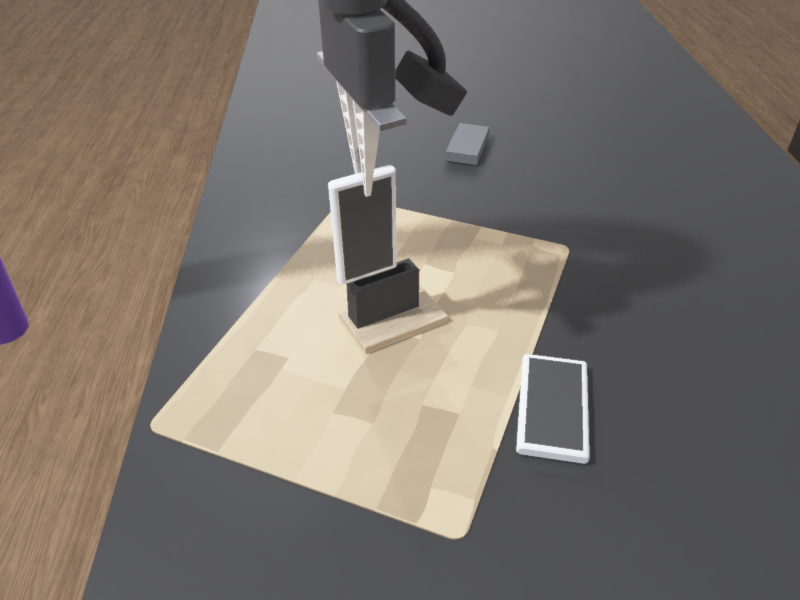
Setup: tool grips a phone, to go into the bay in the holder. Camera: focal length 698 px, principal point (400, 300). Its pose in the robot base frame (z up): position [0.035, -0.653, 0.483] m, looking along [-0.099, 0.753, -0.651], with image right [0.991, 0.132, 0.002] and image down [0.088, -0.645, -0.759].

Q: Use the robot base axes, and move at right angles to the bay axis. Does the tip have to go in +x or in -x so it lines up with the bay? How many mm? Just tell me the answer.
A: +x, 13 mm
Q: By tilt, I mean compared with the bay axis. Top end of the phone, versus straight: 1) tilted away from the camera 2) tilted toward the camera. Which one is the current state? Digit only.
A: 2
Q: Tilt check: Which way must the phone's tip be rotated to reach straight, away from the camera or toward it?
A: The tip must be rotated 4.5° toward the camera.
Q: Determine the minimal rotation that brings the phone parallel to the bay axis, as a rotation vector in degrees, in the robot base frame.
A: [-5, 0, 0]
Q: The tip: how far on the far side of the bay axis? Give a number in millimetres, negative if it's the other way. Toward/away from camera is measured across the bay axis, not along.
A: -11
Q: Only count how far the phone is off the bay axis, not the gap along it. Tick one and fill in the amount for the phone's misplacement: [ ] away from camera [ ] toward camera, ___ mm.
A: Toward camera, 11 mm
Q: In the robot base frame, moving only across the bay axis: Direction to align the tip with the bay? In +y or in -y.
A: +y
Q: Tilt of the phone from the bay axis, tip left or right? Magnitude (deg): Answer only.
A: right, 0.6 degrees
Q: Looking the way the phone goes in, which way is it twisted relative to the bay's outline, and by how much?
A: Clockwise, 3.3°
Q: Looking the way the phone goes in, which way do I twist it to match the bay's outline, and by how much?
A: Counterclockwise, 3.3°
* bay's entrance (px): (383, 274)
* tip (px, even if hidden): (367, 273)
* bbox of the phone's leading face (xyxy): [339, 263, 394, 283]
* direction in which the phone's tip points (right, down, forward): [0.01, 0.71, 0.71]
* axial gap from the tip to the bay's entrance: 10 mm
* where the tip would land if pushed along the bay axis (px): (367, 281)
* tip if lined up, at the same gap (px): (383, 265)
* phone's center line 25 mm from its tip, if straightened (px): (366, 252)
